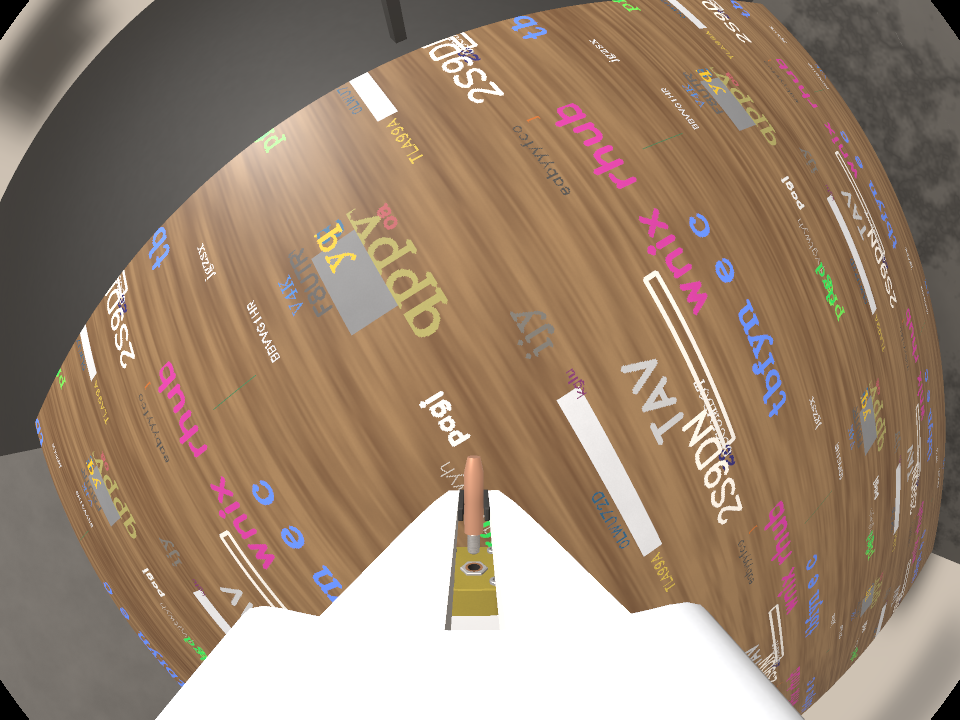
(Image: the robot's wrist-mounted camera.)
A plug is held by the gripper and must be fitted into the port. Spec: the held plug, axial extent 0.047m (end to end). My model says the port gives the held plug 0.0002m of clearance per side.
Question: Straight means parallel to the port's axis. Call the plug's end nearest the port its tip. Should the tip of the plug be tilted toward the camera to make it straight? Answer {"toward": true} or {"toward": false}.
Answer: {"toward": false}
